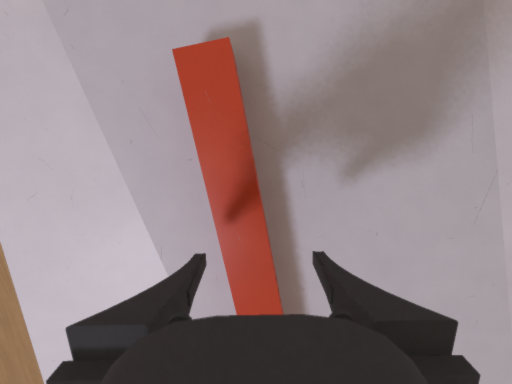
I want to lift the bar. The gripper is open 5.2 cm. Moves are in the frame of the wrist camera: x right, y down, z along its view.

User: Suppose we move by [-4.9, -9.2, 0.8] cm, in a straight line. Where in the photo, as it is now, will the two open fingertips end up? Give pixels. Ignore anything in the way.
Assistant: [116, 79] and [215, 77]

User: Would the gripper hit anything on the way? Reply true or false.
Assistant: true

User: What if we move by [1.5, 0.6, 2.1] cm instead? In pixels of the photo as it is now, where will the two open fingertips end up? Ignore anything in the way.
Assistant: [239, 259] and [330, 257]
